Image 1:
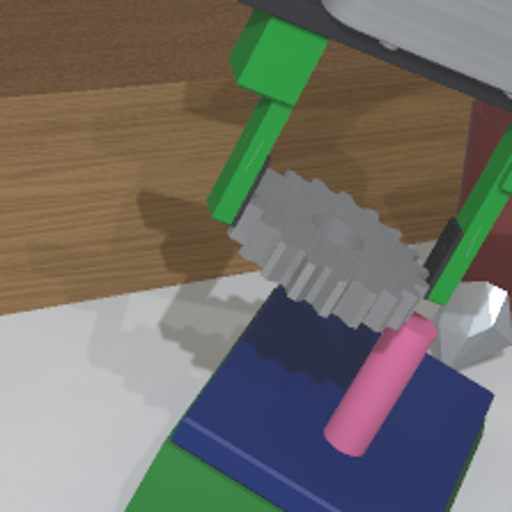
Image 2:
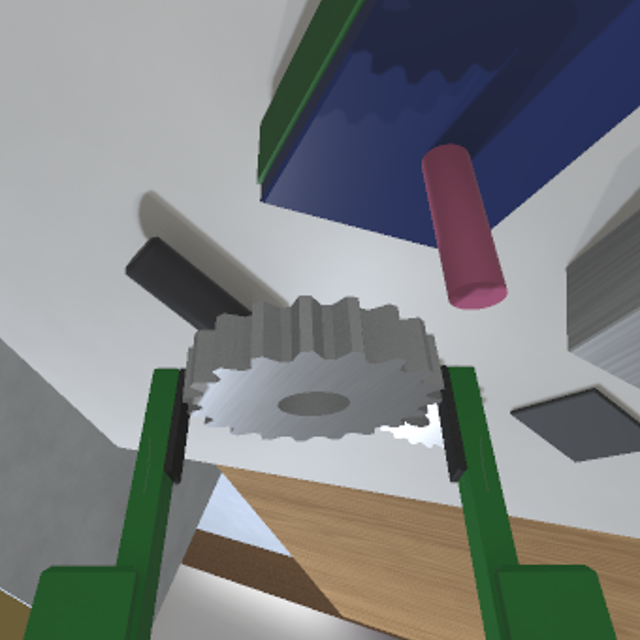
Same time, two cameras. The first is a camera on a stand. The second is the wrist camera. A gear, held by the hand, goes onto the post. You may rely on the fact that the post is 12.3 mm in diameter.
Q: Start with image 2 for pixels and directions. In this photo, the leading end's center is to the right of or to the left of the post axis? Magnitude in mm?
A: 36.6 mm left
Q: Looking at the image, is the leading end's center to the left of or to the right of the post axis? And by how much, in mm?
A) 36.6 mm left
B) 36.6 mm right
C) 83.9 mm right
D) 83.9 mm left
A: A
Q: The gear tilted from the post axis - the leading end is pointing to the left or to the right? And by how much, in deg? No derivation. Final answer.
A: 2 degrees left
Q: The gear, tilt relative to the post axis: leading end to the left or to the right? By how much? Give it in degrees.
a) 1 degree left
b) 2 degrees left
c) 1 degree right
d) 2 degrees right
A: b
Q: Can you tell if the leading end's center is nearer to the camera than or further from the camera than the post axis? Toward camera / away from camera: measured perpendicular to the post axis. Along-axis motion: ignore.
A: further
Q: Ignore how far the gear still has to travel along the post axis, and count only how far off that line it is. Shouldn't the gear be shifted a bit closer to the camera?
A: Yes
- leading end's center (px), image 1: (317, 265)
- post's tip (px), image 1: (416, 322)
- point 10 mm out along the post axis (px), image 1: (435, 292)
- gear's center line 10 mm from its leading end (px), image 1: (337, 233)
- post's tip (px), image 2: (477, 296)
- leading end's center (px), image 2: (311, 355)
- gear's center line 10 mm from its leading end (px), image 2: (313, 402)
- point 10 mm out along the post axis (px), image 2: (488, 340)
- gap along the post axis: 9.1 mm
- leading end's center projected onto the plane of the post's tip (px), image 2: (311, 317)
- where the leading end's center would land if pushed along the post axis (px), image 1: (300, 294)
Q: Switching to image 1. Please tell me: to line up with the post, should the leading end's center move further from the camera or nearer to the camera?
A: further
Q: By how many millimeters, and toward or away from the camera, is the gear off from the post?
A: 22.5 mm toward the camera.
